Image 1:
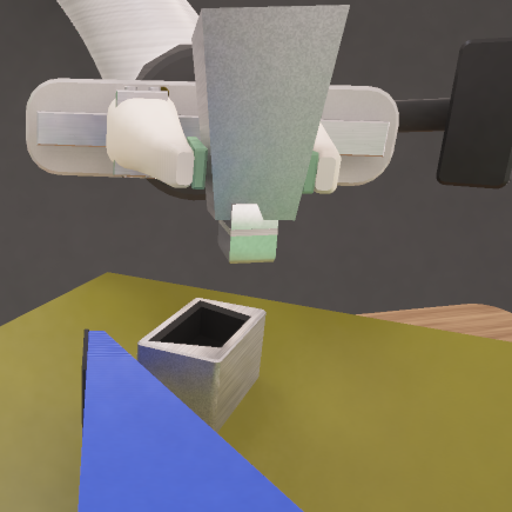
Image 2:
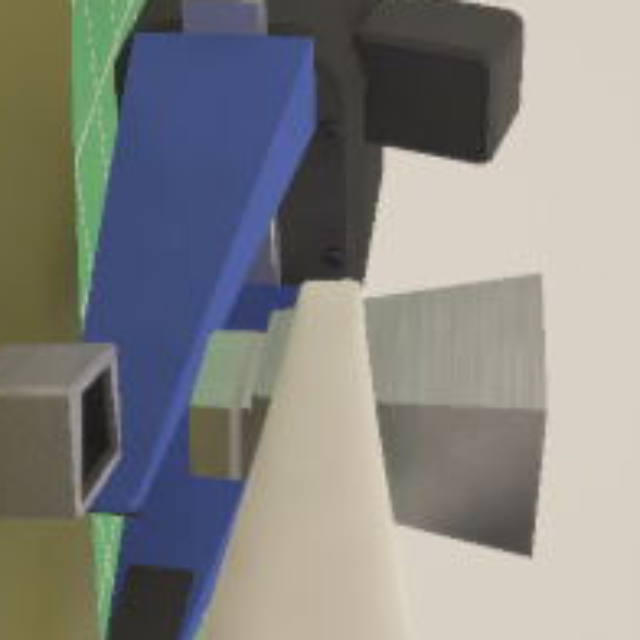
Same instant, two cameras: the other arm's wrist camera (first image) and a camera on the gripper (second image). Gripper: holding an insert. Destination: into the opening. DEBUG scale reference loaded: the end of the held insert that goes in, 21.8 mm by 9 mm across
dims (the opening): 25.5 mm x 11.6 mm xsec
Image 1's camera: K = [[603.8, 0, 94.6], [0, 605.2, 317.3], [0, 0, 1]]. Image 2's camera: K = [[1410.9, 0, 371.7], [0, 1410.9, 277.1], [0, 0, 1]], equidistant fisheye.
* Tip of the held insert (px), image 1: (245, 254)
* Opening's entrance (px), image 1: (205, 324)
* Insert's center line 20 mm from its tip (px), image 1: (251, 152)
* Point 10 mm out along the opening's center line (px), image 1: (209, 279)
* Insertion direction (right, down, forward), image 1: [-0.01, 0.93, 0.36]
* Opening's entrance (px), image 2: (99, 426)
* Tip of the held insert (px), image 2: (202, 394)
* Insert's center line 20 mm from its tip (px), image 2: (357, 403)
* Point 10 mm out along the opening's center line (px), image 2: (172, 426)
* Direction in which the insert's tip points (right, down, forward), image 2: [-1.00, -0.05, 0.06]
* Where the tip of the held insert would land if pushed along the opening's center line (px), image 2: (89, 395)
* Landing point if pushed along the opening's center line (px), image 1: (238, 322)

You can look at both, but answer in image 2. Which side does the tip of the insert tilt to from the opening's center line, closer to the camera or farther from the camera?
Farther

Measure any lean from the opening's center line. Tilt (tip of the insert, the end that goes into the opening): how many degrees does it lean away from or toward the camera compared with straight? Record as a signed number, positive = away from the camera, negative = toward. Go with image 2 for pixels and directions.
3°

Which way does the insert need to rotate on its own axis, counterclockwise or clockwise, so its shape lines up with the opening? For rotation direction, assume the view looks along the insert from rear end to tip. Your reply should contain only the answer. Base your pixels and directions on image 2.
Clockwise

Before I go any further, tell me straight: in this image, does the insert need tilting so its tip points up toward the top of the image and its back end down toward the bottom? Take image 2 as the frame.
No

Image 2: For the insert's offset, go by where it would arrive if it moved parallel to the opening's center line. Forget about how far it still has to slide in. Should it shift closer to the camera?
No

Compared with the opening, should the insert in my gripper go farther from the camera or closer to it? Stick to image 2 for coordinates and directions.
It should go farther from the camera.
